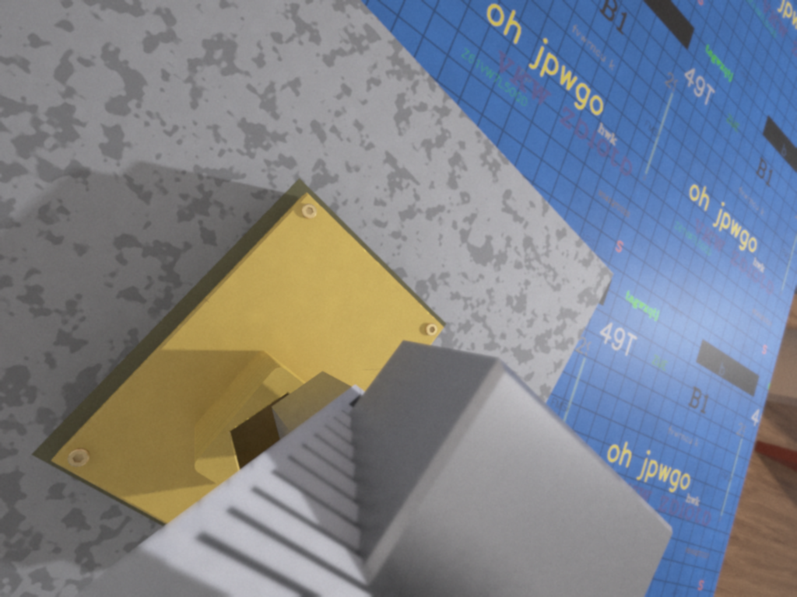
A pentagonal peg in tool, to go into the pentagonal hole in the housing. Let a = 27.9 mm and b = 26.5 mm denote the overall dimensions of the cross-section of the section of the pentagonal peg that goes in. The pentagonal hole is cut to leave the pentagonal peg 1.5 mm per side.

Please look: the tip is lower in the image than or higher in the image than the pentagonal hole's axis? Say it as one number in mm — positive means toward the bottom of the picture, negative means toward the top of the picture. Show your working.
Tip at (318, 420), pentagonal hole at (282, 446)
Gap along the axis ≈ 11.2 mm
Pushed straight in, it lands at (309, 410)
Its miss has a component of 31.5 px toward the top of the picture
Scale that way ≈ 3.14 px/mm
Offset = 31.5 / 3.14 = 10.0 mm
=> -10.0
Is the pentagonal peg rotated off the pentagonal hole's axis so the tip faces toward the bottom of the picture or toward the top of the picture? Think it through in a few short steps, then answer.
Tip at (318, 420)
50 mm back along its center line: (387, 484)
If it were straight, that would be at (385, 494)
The difference has a component of 8.9 px toward the top of the picture
At about 5.11 px/mm, that's 8.9 / 5.11 = 1.7 mm
Its rear end leans asin(1.7 / 50) = 2° that way, so its tip points toward the bottom of the picture
=> Down
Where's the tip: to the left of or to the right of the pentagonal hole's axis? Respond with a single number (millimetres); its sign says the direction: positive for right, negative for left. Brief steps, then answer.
Tip at (318, 420), pentagonal hole at (282, 446)
Gap along the axis ≈ 11.2 mm
Pushed straight in, it lands at (309, 410)
Its miss has a component of 28.1 px right
Scale that way ≈ 3.25 px/mm
Offset = 28.1 / 3.25 = 8.6 mm
=> 8.6
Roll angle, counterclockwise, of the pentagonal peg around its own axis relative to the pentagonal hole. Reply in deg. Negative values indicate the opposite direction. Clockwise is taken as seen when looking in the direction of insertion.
1
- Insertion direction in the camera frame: [-0.43, -0.04, 0.90]
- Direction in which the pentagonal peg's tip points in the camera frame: [-0.44, 0.00, 0.90]
